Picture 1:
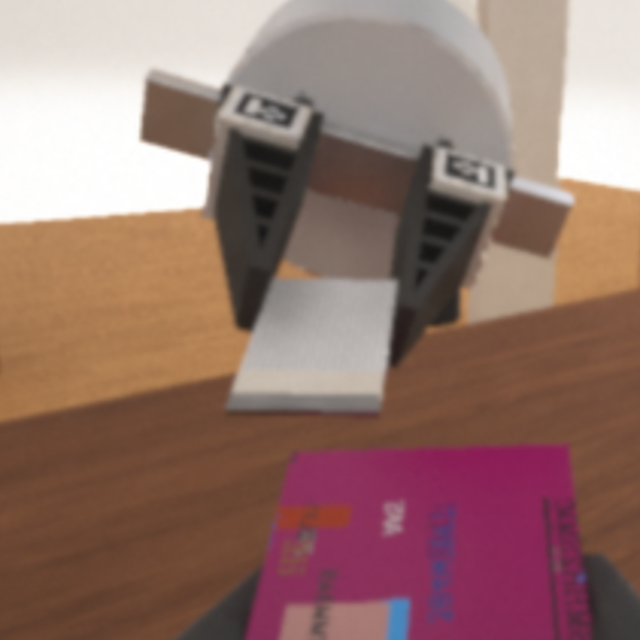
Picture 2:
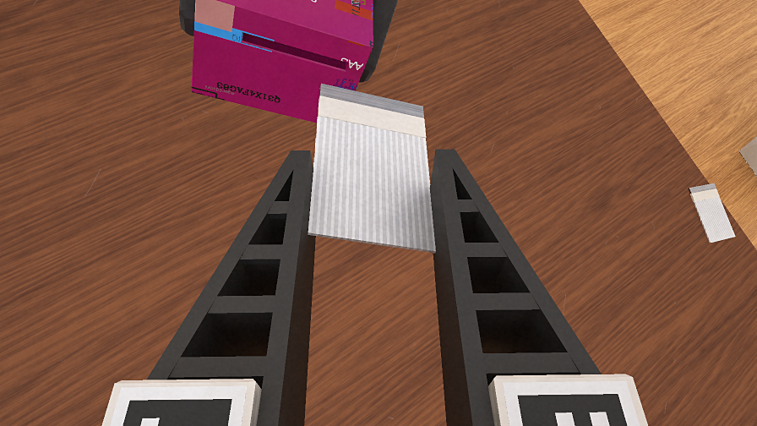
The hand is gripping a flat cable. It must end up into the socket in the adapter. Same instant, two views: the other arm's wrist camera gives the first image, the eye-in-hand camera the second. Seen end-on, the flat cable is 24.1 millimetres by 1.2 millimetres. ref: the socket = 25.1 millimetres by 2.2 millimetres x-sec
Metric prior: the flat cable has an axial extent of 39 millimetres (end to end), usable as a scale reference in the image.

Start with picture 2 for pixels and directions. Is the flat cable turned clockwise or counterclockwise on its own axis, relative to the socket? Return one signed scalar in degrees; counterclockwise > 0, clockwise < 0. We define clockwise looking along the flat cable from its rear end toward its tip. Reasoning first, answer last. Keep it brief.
Across its tip, its midline runs from (320,85) to (422,108)
Matched to the socket, that would run from (321,83) to (421,110)
So it's rolled about 3° counterclockwise
Final answer: 3
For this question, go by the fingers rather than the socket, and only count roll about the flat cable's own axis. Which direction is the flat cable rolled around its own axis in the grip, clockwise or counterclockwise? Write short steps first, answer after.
Across its tip, its midline runs from (320,85) to (422,108)
Square in the fingers, that would run from (319,97) to (425,96)
So it's rolled about 16° clockwise
Final answer: Clockwise
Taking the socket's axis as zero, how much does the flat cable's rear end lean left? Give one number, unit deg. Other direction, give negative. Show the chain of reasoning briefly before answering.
Tip at (372,97)
30 mm back along its center line: (373,203)
If it were straight, that would be at (373,203)
The difference has a component of 0.0 px right
At about 5.2 px/mm, that's 0.0 / 5.2 = 0.0 mm
Its rear end leans asin(0.0 / 30) = 0° that way
Final answer: 0
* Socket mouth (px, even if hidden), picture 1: (413,484)
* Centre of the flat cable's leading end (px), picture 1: (302,412)
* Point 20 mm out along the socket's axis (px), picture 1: (420,398)
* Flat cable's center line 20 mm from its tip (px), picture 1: (321,338)
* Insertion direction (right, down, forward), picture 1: [0.04, 0.56, -0.83]
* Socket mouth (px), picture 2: (296,52)
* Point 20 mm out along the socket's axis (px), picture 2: (287,111)
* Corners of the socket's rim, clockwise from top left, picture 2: (242,33), (347,63), (345,70), (241,41)
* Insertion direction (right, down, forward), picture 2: [-0.01, -0.82, 0.57]
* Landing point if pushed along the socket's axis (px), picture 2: (372,61)
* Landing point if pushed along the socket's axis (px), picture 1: (288,470)
